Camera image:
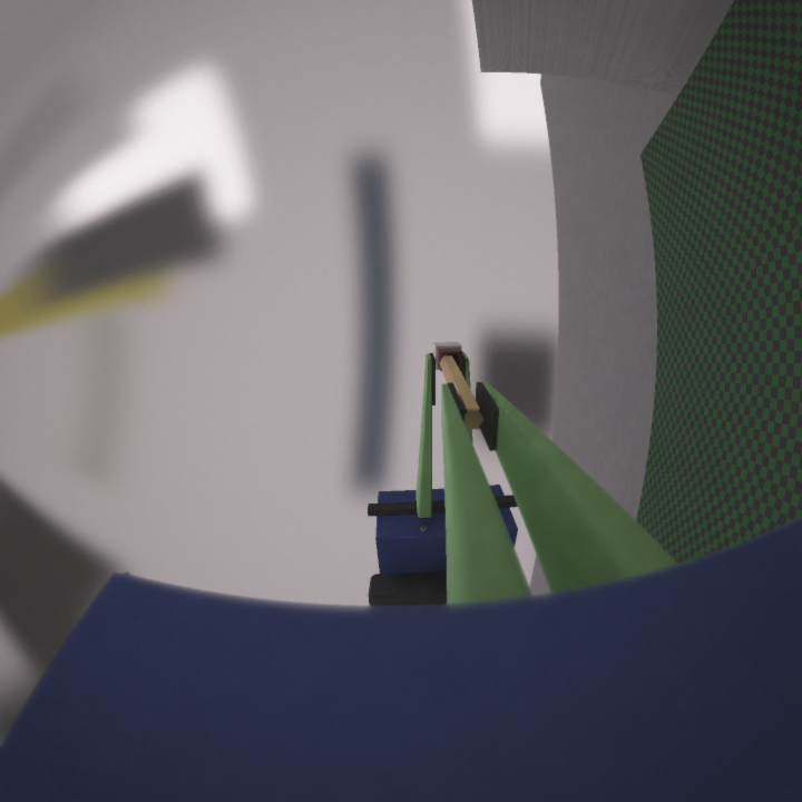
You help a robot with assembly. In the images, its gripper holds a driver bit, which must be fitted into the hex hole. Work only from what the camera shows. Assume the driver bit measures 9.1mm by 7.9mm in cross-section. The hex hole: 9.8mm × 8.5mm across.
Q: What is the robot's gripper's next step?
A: Tilt the driver bit's back end 3.8° toward the top of the picture, pivoting on its tip. Move the driver bit 2.4 mm to the right and 0.7 mm toward the top of the picture. Then push it straight in.
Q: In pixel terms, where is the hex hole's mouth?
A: (452, 361)
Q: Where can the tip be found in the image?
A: (447, 362)
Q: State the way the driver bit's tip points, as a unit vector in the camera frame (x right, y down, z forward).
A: [0.00, -0.35, 0.94]
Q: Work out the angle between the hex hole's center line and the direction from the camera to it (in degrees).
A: 13.3°
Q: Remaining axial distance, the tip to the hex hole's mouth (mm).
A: Hard to tell from nearly end-on: roughly 0 to 17 mm. A look from the side would help.
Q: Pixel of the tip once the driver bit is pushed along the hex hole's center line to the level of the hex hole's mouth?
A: (447, 362)
